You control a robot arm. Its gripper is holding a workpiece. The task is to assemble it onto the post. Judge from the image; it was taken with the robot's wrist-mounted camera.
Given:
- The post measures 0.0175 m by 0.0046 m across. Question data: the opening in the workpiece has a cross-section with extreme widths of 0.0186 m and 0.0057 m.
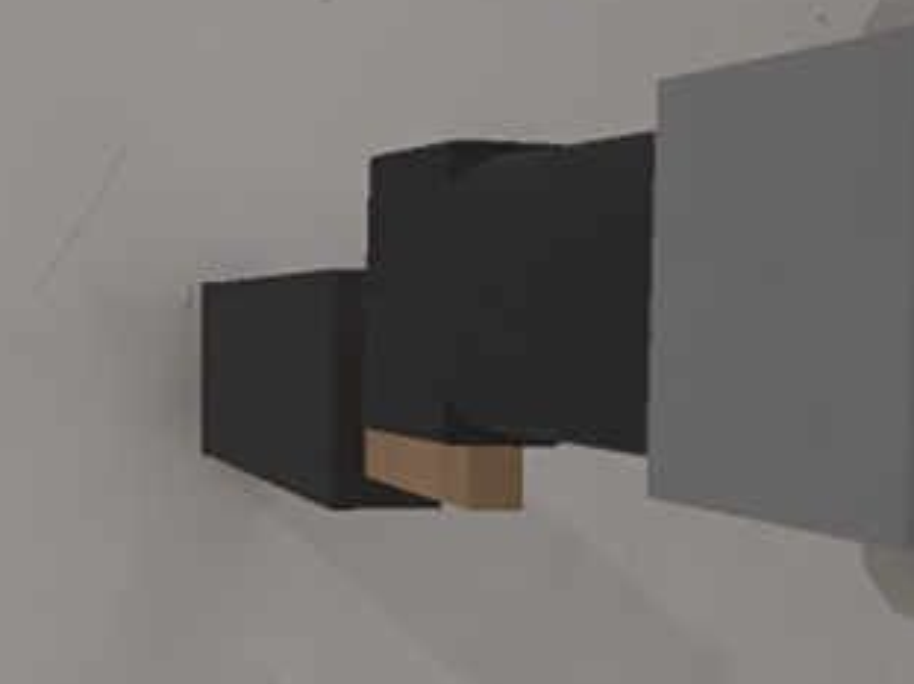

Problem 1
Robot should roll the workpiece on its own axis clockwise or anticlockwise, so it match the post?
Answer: anticlockwise
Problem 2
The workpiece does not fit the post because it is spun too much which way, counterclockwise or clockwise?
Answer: clockwise
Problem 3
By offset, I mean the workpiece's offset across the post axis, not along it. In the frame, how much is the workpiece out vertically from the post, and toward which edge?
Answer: 8.8 mm, toward the top edge
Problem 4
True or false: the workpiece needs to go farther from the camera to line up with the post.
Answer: True
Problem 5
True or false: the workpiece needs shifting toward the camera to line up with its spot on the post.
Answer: False
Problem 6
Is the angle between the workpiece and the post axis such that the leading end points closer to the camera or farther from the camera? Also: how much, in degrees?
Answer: 8 degrees closer
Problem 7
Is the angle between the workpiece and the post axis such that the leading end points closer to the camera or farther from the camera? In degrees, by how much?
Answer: 8 degrees closer
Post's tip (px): (495, 405)
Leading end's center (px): (418, 293)
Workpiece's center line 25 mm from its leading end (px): (589, 294)
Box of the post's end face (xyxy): [467, 299, 523, 510]
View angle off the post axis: 21 degrees
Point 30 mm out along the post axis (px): (667, 430)
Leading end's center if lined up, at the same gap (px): (503, 406)
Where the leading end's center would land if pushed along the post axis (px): (411, 294)
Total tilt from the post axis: 8 degrees
